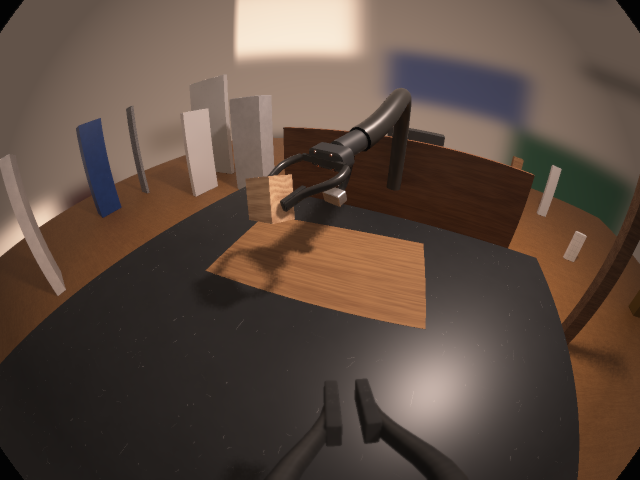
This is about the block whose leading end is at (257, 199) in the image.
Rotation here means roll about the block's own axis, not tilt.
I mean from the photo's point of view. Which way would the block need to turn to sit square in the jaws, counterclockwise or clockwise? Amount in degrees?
15 degrees clockwise
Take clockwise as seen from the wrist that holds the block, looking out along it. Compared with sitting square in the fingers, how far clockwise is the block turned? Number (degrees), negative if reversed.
+15
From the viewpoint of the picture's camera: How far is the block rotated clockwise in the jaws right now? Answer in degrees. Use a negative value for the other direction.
-15
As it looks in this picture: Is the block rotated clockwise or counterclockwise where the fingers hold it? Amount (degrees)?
15 degrees counterclockwise
